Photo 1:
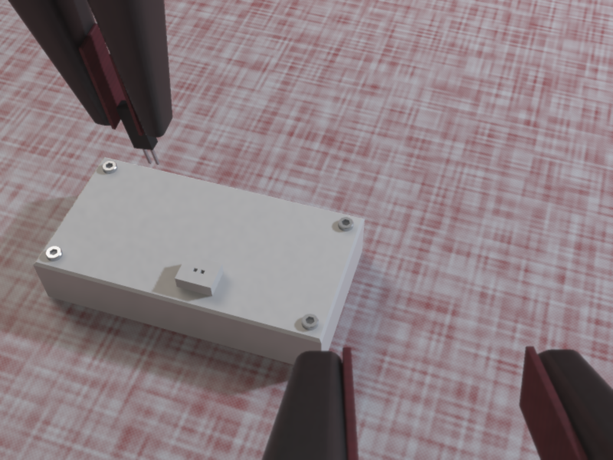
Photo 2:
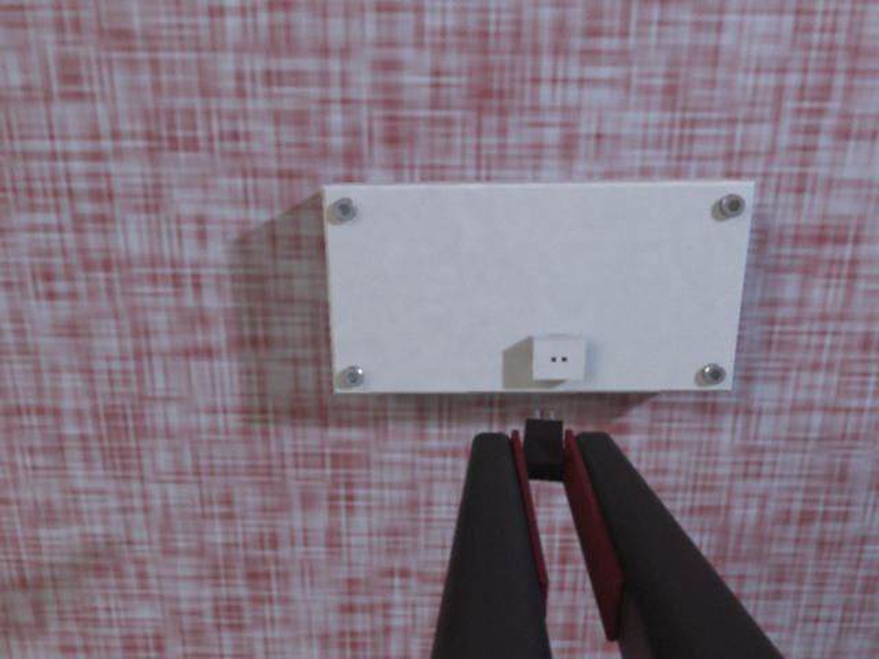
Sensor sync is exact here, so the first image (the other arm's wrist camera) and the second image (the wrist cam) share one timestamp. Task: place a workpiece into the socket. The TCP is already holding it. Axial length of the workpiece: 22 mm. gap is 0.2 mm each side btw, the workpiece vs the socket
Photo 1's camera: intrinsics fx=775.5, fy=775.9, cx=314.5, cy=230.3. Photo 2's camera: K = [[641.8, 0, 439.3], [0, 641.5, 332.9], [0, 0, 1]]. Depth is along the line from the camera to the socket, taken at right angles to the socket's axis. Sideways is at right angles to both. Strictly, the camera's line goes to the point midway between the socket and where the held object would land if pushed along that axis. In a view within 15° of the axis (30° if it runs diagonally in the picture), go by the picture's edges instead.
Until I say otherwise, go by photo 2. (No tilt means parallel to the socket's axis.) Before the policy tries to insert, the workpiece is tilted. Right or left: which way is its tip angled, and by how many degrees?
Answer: Right, 9 degrees
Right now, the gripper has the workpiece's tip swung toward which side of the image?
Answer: Right
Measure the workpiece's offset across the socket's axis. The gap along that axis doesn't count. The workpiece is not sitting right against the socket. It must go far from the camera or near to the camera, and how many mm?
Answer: Far from the camera, by 8.4 mm.
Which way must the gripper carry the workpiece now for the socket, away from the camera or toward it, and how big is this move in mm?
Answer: Away from the camera, 8.4 mm.
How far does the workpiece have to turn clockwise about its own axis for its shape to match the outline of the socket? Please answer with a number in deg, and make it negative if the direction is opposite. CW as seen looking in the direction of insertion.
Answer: 0
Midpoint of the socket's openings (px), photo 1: (198, 270)
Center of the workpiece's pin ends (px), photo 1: (154, 163)
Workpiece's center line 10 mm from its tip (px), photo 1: (143, 137)
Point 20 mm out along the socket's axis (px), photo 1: (191, 233)
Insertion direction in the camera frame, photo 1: [0.00, 0.62, 0.79]
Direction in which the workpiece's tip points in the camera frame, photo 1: [0.16, 0.65, 0.74]
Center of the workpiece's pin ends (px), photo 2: (544, 412)
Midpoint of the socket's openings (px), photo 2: (559, 359)
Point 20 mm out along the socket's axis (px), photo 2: (574, 388)
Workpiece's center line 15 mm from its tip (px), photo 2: (542, 449)
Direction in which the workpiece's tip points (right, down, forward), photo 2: [0.18, -0.26, 0.95]
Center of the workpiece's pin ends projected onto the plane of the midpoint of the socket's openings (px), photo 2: (517, 343)
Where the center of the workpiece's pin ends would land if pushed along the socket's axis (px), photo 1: (175, 253)
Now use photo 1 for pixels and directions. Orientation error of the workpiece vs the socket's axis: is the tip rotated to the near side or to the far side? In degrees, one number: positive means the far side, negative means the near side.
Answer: -5
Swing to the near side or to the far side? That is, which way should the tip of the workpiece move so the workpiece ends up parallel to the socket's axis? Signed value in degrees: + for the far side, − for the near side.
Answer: 5
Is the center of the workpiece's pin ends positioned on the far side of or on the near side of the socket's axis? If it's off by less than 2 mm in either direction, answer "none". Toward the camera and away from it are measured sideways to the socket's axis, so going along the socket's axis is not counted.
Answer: Far side
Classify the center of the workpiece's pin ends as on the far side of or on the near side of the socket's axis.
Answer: Far side
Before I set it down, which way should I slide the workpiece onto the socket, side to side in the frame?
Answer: Right
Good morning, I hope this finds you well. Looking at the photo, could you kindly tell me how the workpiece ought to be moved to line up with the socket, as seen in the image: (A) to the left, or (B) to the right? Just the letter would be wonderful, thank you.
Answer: B
